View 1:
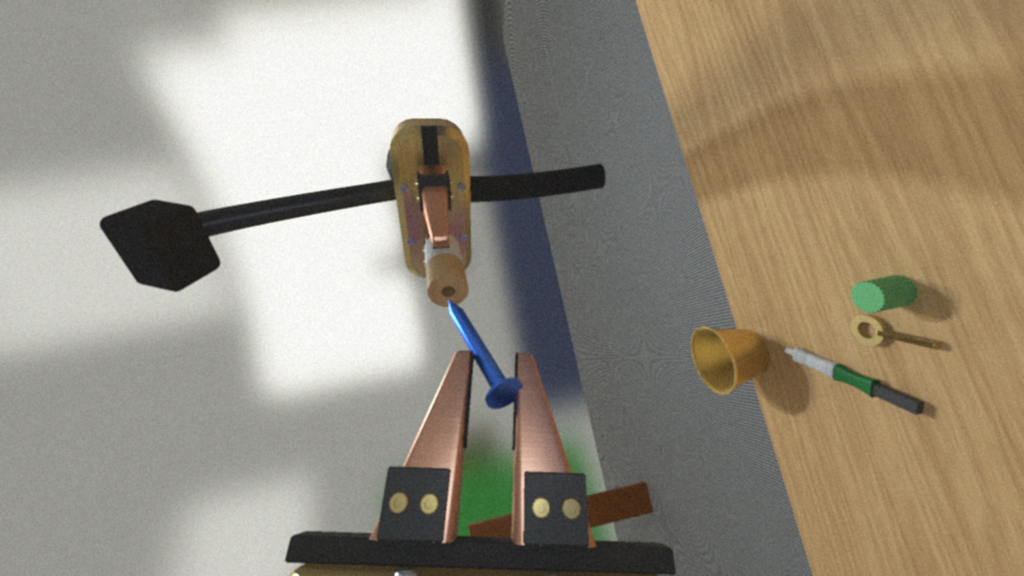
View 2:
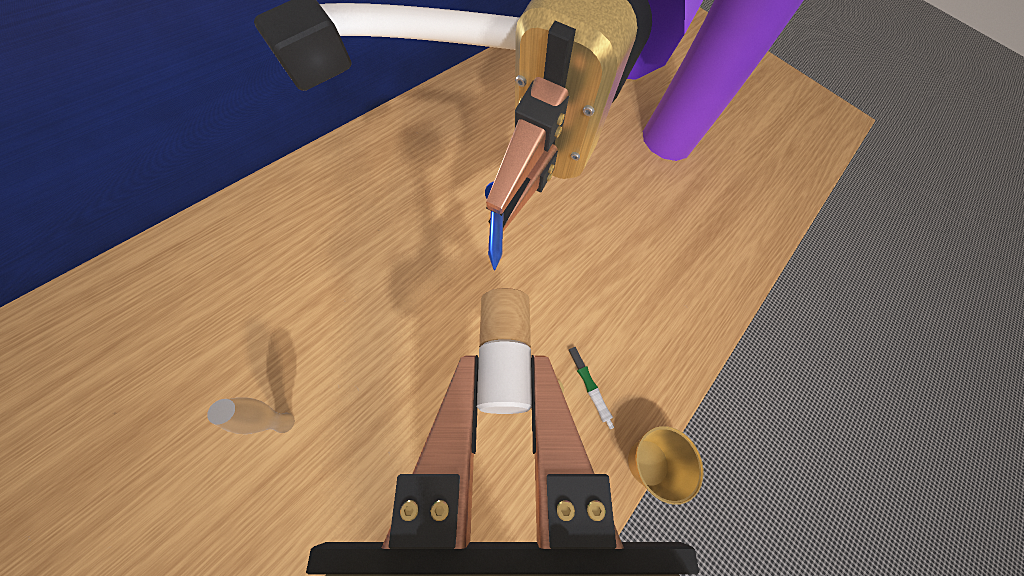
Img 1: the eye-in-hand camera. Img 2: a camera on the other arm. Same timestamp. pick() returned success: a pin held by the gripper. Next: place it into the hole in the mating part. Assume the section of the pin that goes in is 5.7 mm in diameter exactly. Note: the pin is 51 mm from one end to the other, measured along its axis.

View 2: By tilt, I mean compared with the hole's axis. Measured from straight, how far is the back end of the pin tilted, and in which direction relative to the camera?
14°, away from the camera
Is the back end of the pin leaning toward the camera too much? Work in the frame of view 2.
No
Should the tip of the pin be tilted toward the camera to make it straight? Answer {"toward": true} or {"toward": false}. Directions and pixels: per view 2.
{"toward": false}
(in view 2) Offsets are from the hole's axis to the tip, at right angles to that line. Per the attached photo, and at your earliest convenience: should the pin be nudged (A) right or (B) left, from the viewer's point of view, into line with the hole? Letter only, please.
A
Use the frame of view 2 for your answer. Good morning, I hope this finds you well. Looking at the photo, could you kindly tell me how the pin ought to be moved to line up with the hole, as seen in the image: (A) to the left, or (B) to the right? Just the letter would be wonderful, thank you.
B
